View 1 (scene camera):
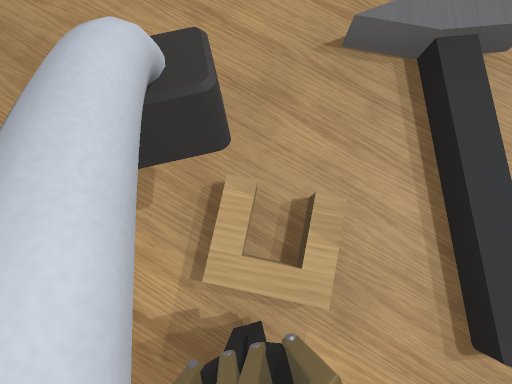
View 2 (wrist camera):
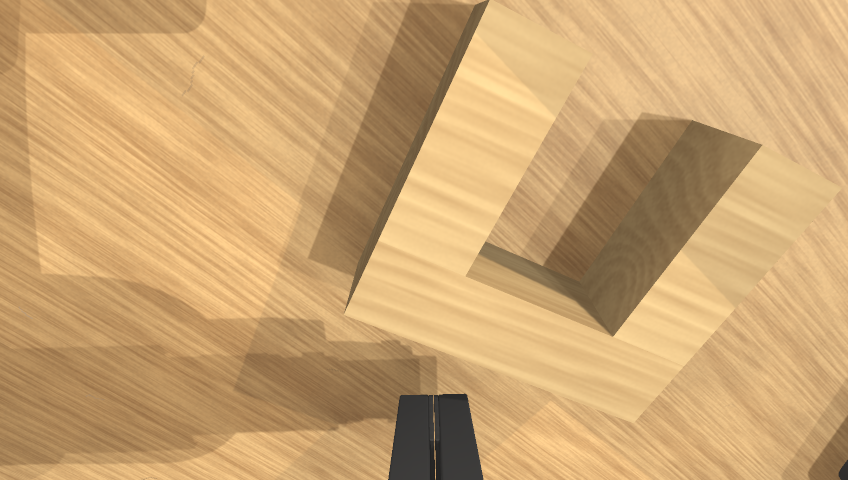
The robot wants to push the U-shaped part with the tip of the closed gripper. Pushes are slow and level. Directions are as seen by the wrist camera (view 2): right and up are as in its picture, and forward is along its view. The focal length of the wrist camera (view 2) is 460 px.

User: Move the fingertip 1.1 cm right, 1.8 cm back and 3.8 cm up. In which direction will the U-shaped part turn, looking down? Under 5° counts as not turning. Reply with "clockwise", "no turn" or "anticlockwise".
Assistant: clockwise
